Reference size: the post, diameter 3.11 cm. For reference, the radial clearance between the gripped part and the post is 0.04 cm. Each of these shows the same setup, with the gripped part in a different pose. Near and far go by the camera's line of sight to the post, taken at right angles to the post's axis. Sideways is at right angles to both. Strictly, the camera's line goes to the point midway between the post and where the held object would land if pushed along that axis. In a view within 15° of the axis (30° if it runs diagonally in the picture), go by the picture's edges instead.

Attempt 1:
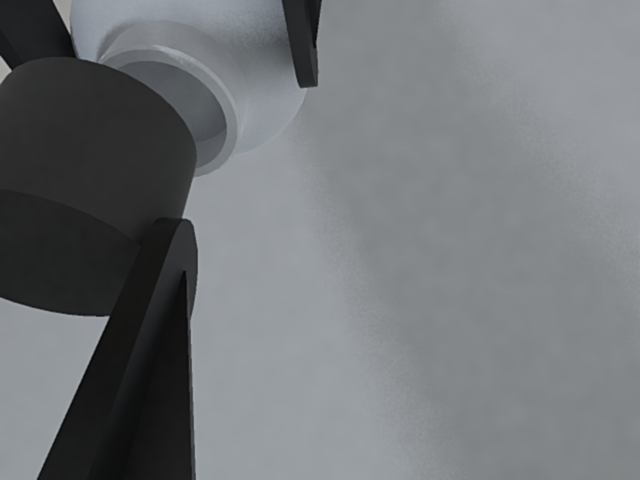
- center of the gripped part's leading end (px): (102, 140)
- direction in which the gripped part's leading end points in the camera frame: [0.04, -0.80, 0.60]

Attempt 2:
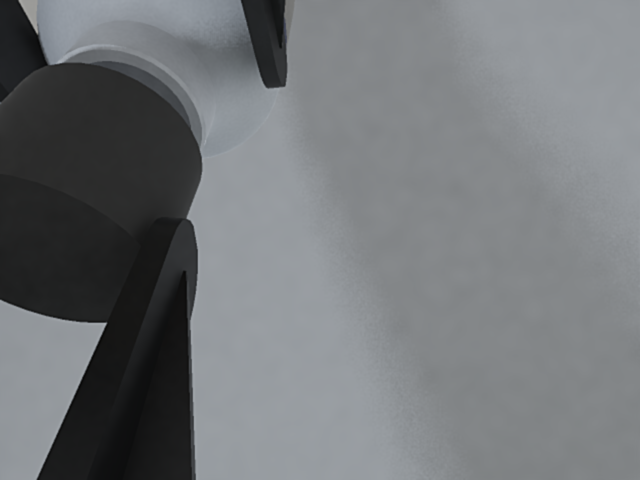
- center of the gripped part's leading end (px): (111, 148)
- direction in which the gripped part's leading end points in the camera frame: [0.08, -0.74, 0.67]

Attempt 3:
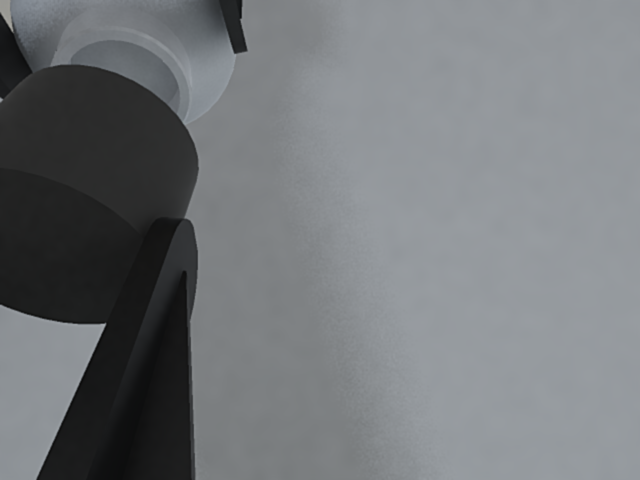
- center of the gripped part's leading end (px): (107, 150)
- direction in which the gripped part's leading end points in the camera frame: [0.03, -0.71, 0.70]

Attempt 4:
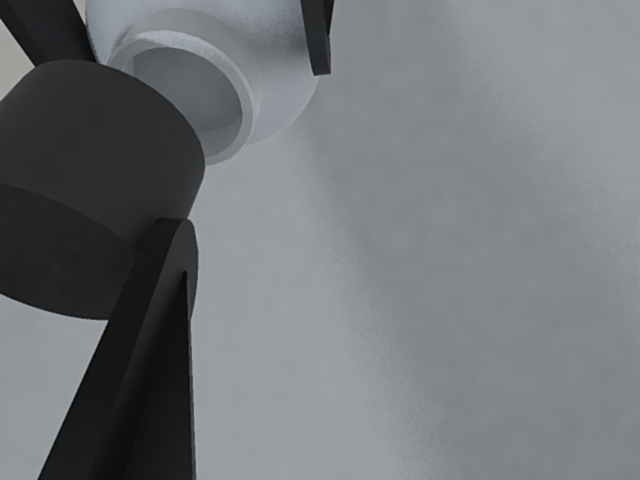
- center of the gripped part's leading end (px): (114, 144)
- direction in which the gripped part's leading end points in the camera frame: [0.12, -0.77, 0.63]

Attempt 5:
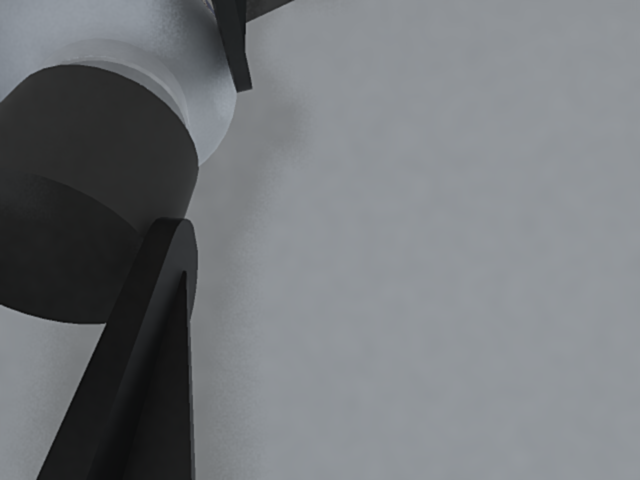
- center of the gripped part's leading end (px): (107, 150)
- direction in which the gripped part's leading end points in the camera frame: [0.03, -0.71, 0.70]

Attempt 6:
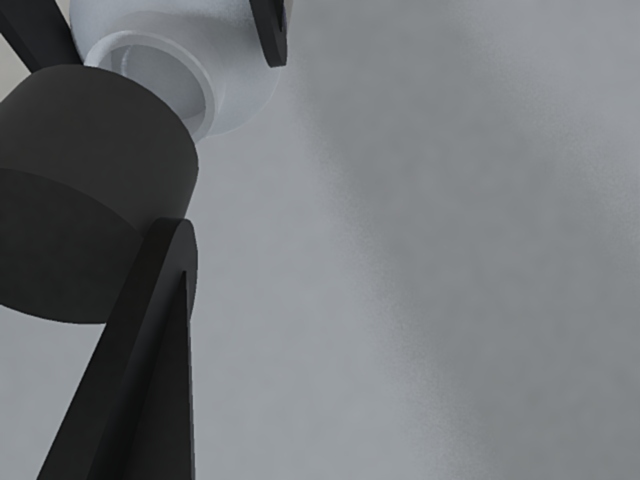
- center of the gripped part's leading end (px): (107, 150)
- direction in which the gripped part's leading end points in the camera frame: [0.03, -0.71, 0.70]

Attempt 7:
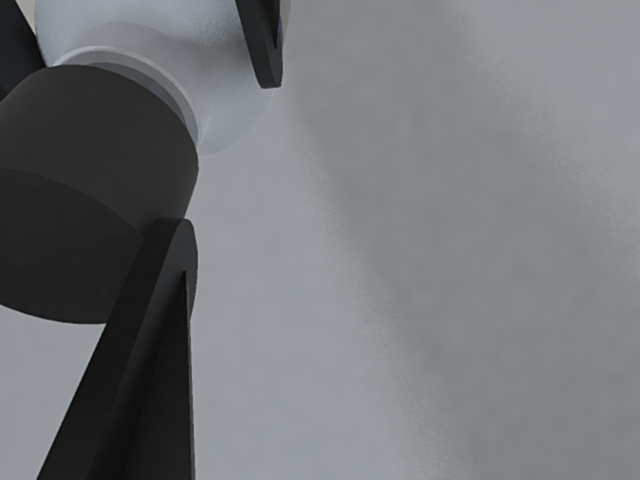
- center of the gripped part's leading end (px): (107, 150)
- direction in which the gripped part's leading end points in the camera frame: [0.03, -0.71, 0.70]

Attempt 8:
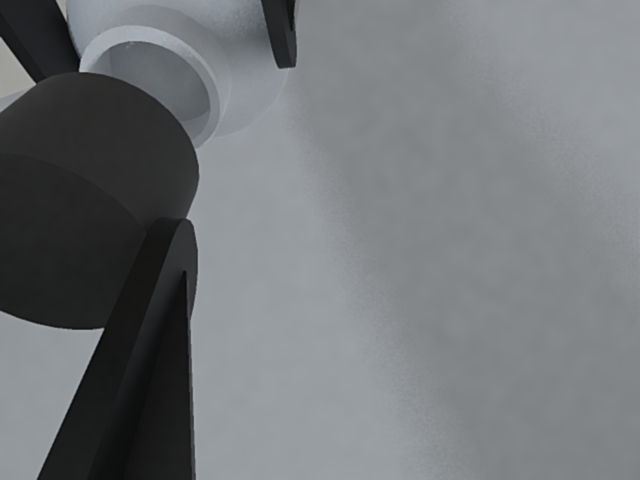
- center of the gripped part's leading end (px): (109, 160)
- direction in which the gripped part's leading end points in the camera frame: [0.02, -0.63, 0.77]
